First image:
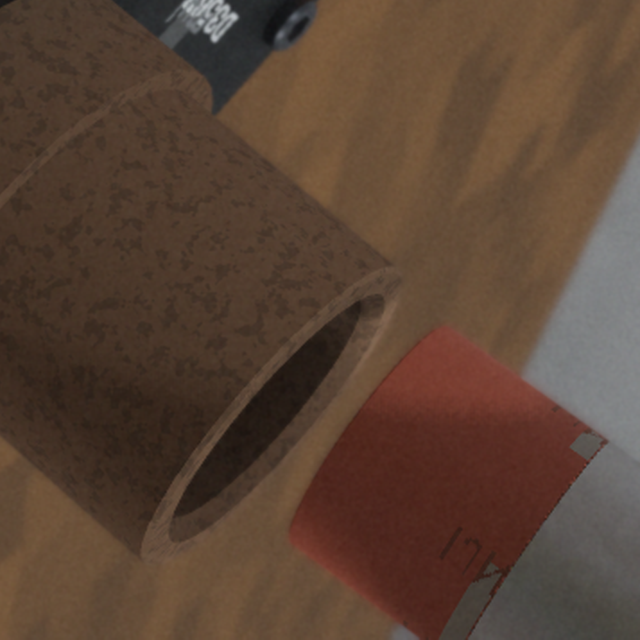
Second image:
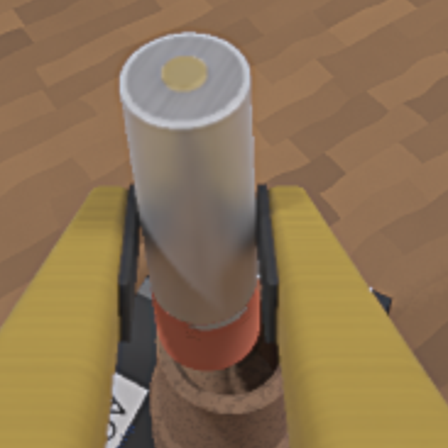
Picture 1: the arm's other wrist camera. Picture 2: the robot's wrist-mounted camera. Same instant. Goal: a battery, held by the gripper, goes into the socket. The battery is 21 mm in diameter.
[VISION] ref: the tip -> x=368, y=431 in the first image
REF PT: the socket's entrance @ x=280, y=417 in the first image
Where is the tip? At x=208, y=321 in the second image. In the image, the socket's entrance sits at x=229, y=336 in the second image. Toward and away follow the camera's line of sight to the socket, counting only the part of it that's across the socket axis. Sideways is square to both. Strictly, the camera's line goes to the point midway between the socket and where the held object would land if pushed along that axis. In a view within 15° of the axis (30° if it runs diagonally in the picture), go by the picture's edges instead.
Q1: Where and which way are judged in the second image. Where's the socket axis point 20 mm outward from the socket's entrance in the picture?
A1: x=231, y=283
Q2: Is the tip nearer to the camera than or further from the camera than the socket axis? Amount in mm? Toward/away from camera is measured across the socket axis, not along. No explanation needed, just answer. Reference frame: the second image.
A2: Nearer, 0.6 mm
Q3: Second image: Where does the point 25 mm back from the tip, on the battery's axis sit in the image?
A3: x=201, y=246
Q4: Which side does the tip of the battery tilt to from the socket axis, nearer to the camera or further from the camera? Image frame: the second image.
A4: Nearer
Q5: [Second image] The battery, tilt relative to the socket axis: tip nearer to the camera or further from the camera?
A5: Nearer
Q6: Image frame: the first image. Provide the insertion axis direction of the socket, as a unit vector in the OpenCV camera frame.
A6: [-0.78, -0.60, 0.18]
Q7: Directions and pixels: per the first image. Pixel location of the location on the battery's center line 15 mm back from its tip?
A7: x=518, y=540
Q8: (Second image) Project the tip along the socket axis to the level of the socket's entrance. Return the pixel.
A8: x=208, y=338
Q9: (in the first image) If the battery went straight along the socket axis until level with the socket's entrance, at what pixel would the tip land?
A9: x=305, y=378
